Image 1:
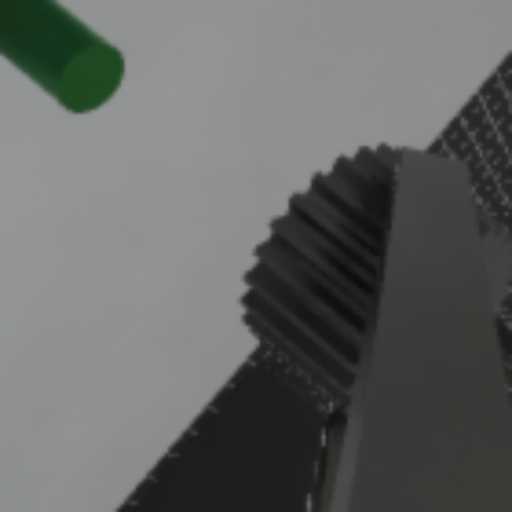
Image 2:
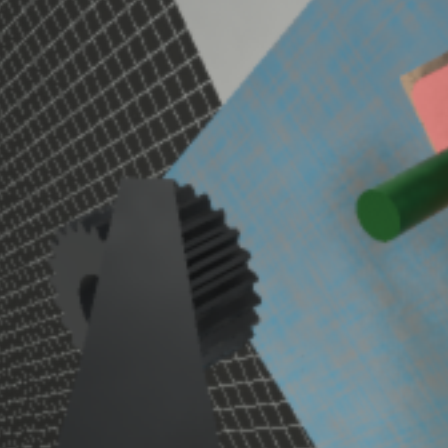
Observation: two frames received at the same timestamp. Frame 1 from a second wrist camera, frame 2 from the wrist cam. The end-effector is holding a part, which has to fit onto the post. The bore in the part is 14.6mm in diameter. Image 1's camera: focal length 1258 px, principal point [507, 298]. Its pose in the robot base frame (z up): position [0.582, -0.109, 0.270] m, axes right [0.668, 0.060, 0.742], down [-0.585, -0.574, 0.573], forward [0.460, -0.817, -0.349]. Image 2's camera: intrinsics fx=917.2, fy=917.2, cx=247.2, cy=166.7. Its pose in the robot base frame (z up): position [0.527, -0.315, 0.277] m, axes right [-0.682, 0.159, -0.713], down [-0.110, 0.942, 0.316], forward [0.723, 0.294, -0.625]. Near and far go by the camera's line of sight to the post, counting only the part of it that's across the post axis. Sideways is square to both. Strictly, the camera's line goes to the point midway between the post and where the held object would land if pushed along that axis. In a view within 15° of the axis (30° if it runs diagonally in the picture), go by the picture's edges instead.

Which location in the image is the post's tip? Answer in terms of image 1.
[91, 78]
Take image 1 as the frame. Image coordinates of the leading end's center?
[331, 244]
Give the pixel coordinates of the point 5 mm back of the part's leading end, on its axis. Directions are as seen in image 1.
[355, 264]
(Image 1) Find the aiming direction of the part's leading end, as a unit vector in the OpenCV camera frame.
[-0.74, -0.57, 0.35]
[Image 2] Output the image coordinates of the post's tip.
[377, 215]
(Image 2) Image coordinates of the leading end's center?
[196, 267]
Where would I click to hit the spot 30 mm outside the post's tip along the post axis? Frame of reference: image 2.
[278, 271]
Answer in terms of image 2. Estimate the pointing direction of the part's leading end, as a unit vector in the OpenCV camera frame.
[0.71, -0.32, 0.63]
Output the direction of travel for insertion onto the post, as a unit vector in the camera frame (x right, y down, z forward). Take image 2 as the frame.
[0.71, -0.32, 0.63]
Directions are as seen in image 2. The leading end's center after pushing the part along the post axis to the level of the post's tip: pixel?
[351, 187]
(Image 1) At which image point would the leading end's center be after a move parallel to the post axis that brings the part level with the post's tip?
[132, 84]
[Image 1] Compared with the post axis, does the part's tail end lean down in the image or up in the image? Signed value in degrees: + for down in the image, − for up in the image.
0
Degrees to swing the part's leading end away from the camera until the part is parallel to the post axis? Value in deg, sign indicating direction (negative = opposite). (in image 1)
0
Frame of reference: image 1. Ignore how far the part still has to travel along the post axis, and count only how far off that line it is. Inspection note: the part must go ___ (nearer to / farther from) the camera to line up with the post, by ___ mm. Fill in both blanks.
Nearer to, 7.6 mm
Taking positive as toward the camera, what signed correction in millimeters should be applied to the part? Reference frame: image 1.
+7.6 mm
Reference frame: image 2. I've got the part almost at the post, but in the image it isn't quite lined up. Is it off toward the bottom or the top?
top
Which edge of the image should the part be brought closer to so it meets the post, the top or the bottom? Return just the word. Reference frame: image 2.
bottom
